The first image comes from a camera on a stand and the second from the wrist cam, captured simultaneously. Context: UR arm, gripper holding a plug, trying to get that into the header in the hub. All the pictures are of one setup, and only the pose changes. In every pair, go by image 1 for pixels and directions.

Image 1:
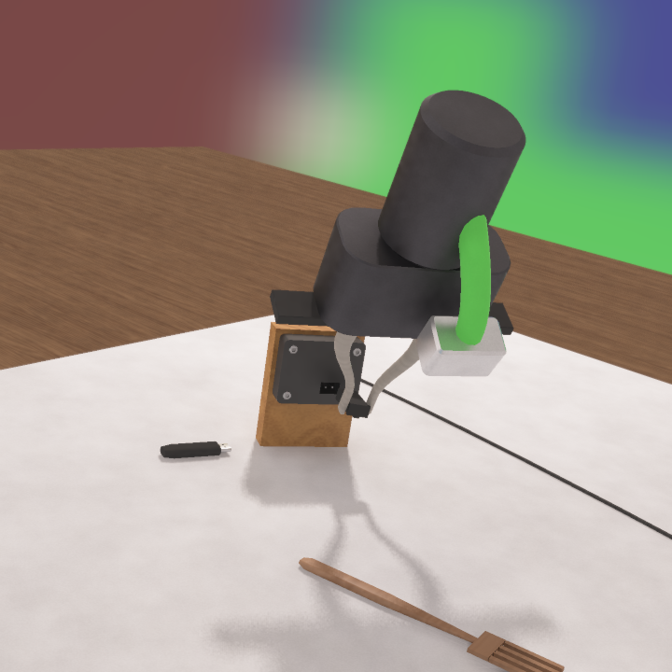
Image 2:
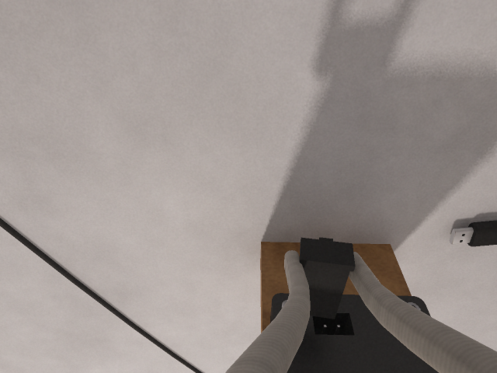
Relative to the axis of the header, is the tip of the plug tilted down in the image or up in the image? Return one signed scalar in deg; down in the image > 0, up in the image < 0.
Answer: 0

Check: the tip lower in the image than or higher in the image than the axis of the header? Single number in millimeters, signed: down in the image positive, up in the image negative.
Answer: +1.1

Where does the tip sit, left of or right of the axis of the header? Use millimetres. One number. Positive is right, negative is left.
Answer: +6.9
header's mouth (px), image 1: (329, 388)

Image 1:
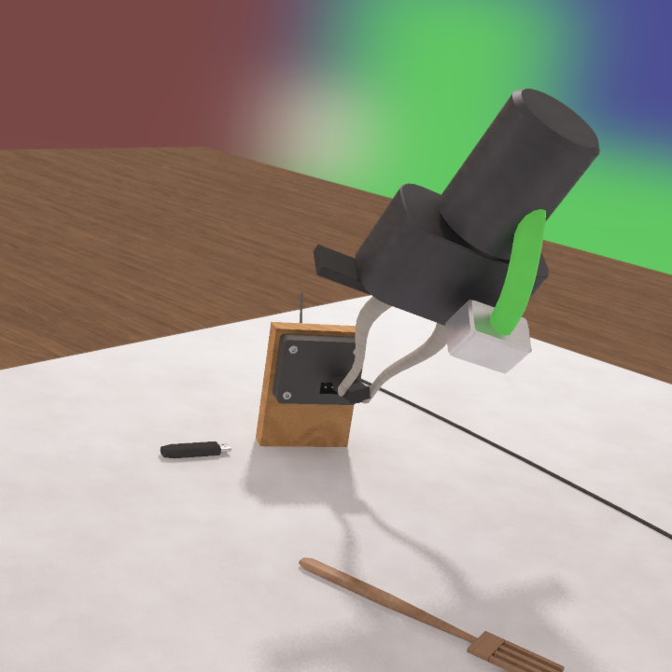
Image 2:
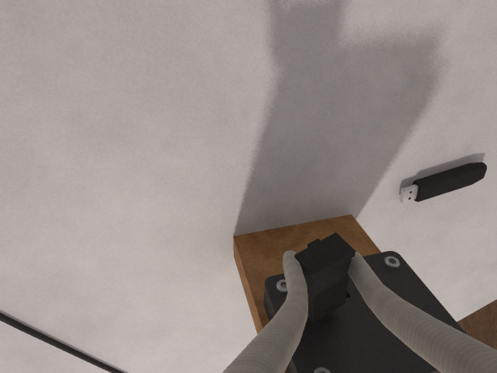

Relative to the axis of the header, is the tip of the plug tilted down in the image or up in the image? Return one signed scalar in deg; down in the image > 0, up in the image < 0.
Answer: +2

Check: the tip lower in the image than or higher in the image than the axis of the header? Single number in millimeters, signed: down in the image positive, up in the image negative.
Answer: -4.7

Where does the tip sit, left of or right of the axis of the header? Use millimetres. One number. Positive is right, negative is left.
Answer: +6.0
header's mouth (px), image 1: (329, 388)

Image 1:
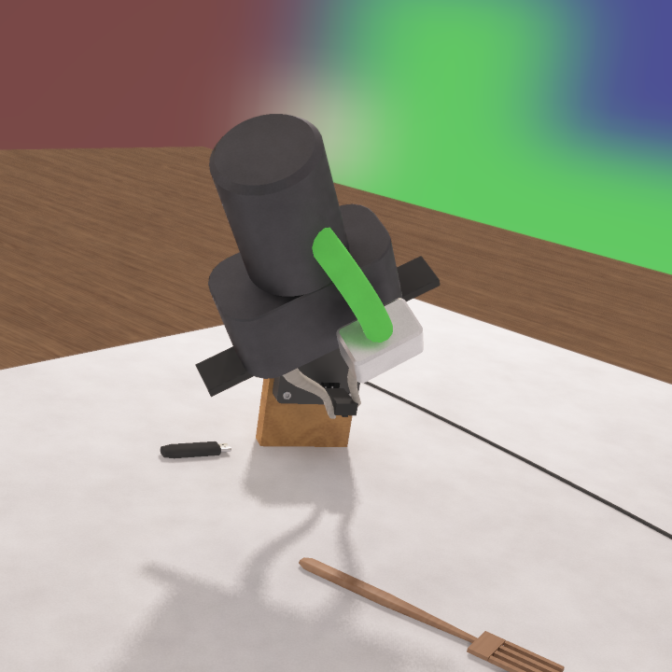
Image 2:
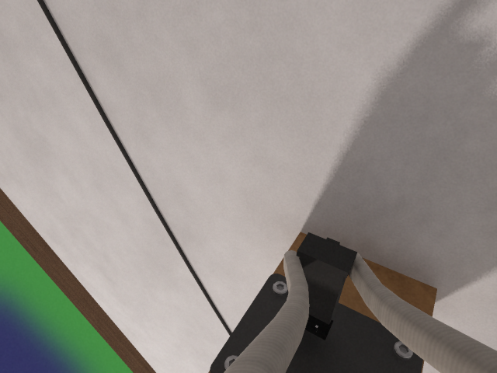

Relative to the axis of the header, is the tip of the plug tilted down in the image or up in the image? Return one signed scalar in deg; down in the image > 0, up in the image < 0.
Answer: 0

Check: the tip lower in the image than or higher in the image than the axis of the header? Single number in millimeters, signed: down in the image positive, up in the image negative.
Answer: +0.1

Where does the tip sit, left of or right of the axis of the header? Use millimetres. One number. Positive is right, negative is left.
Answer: 0.0
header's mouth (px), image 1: (329, 388)

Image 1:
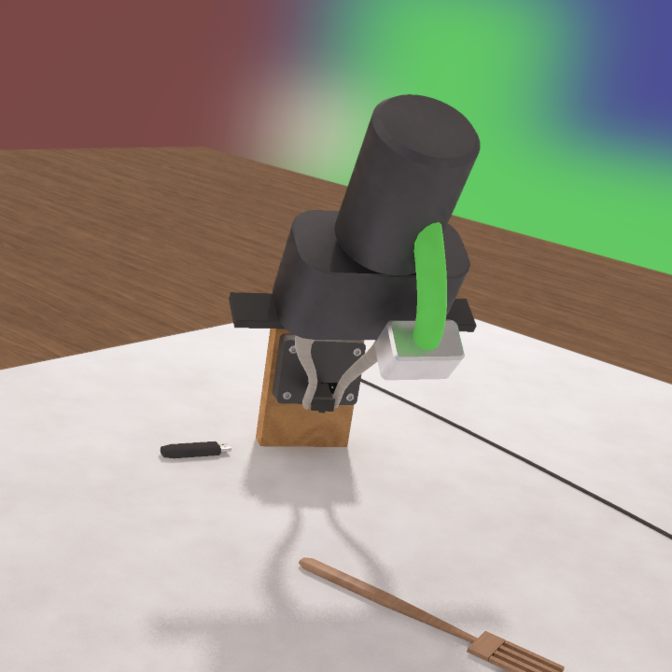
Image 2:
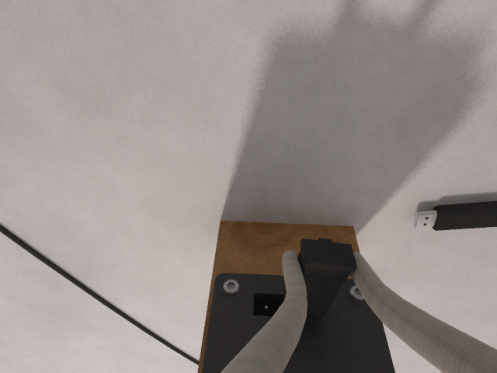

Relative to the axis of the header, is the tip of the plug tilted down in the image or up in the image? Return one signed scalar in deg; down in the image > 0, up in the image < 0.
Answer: 0

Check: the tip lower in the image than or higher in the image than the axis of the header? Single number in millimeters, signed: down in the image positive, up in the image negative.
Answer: -1.8

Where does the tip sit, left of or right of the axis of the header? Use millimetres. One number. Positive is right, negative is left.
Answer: -8.4
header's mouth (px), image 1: (329, 388)
